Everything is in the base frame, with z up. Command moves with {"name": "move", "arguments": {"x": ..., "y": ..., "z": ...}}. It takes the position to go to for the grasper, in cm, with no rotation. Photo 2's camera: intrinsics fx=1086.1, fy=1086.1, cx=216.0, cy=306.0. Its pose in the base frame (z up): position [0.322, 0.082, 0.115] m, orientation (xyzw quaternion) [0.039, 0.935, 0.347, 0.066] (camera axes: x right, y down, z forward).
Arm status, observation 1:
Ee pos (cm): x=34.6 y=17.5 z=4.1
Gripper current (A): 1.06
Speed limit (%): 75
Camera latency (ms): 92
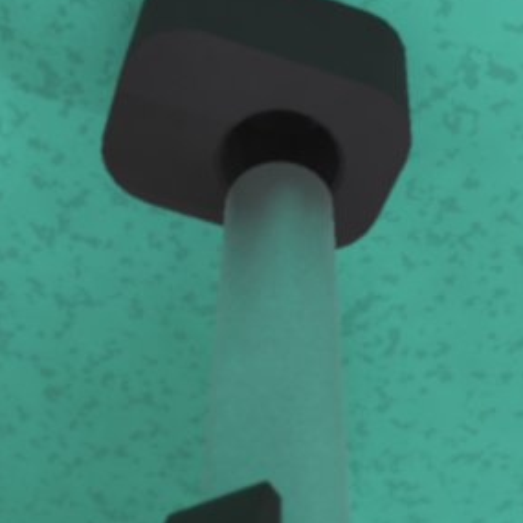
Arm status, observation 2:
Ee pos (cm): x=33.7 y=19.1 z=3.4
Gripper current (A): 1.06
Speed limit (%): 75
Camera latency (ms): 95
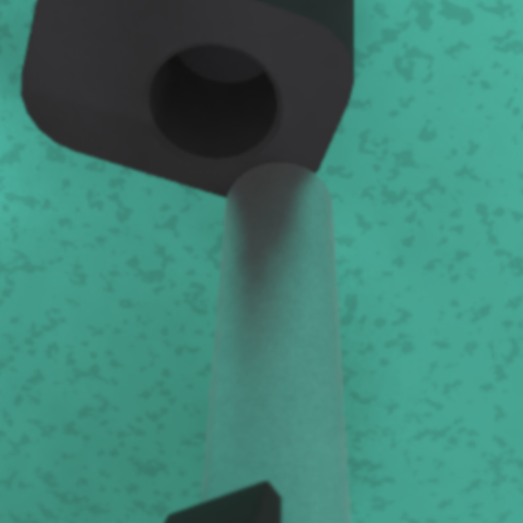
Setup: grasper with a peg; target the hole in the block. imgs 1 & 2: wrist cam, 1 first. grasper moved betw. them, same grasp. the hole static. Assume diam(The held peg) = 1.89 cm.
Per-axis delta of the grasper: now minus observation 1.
x=-0.9 y=1.6 z=-0.7
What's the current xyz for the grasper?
x=33.7 y=19.1 z=3.4
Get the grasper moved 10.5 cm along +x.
{"name": "move", "arguments": {"x": 44.2, "y": 19.1, "z": 3.4}}
